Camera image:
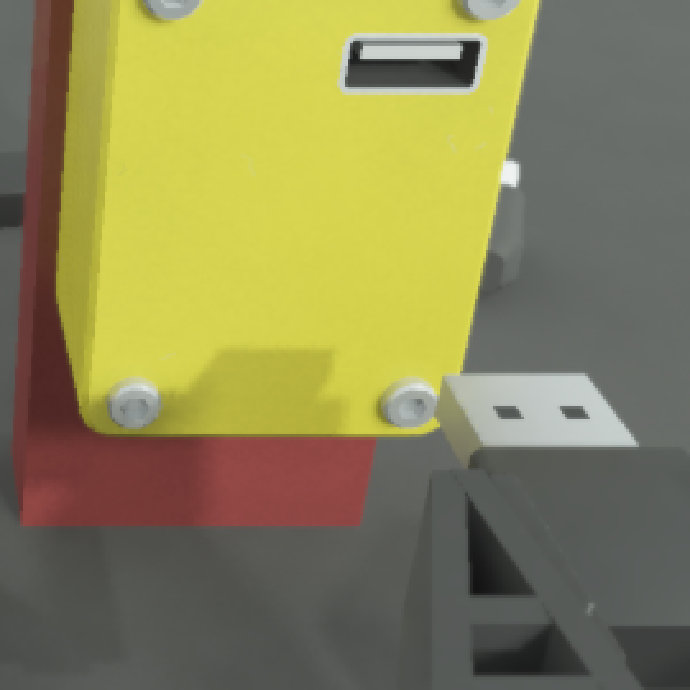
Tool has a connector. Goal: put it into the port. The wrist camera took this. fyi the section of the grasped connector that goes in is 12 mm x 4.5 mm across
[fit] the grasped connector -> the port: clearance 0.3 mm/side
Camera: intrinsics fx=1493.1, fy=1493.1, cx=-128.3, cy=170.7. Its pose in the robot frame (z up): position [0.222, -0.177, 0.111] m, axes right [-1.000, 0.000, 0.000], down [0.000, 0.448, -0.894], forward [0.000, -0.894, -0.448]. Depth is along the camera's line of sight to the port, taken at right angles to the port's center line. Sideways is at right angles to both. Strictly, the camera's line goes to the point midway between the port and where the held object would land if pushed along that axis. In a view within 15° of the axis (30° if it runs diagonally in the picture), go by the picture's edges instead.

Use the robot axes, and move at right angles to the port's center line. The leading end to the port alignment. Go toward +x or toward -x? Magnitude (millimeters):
+x, 1 mm
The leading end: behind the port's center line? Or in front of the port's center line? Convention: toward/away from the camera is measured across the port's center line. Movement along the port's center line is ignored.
Behind
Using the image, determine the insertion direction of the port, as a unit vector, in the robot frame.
[0.00, -1.00, 0.00]
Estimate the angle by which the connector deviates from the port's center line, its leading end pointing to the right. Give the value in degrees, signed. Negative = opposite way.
0
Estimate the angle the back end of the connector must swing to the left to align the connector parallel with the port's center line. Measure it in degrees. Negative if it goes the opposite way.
0
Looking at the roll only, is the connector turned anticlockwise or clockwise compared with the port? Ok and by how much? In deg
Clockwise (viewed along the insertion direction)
0 degrees
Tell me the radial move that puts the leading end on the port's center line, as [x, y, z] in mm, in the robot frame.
[1.0, 0.0, 17.3]
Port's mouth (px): [412, 63]
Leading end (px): [508, 394]
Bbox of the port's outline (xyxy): [343, 39, 482, 88]
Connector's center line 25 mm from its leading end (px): [646, 605]
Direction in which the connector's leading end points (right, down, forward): [0.00, -0.45, 0.89]
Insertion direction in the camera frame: [0.00, -0.45, 0.89]
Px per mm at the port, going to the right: 10.9
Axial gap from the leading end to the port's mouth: 31 mm
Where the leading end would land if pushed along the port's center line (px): [394, 220]
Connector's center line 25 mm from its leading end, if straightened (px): [646, 605]
